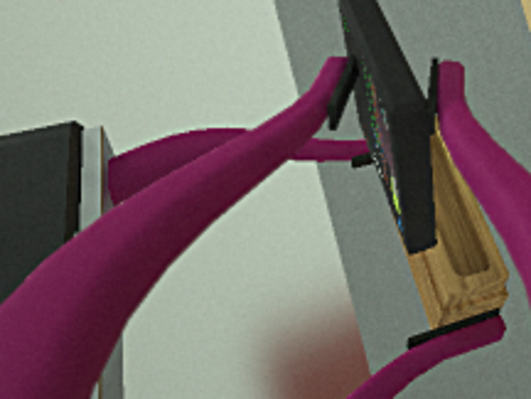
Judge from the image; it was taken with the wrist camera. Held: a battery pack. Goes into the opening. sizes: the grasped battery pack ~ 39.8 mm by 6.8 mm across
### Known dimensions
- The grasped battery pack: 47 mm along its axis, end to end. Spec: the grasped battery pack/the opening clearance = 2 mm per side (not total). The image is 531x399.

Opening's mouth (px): (444, 194)
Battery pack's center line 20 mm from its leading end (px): (387, 124)
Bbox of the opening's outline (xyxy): [403, 126, 491, 276]
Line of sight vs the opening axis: 30 deg
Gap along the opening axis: 21.3 mm
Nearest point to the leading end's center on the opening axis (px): (457, 151)
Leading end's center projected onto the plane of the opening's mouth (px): (386, 220)
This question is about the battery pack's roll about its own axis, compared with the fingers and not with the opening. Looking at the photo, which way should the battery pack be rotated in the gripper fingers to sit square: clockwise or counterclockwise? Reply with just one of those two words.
clockwise
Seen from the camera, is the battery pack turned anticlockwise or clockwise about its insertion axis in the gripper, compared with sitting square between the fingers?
Anticlockwise
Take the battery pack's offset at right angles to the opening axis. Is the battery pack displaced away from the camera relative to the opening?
No
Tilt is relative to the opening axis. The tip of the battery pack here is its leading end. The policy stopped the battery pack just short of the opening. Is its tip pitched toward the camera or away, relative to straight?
Its tip is pitched toward the camera.
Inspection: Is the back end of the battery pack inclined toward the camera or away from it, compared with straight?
The back end is inclined 2° away from the camera.
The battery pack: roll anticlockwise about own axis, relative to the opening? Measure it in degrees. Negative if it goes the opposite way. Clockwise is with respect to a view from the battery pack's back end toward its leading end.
0
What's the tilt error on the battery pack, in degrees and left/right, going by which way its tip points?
11° right
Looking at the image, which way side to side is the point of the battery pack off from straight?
Right
